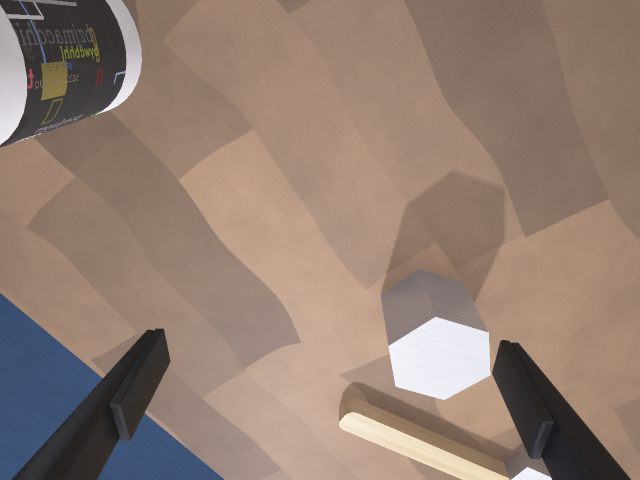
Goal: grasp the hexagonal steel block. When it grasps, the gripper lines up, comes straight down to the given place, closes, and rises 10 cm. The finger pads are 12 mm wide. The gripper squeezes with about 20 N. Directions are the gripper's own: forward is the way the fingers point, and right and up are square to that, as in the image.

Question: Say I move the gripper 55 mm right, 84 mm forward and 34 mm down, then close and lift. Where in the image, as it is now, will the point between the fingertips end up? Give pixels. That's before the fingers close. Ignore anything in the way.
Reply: (441, 290)

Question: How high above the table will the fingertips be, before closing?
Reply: 21 mm

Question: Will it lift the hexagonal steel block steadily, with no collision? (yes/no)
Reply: no
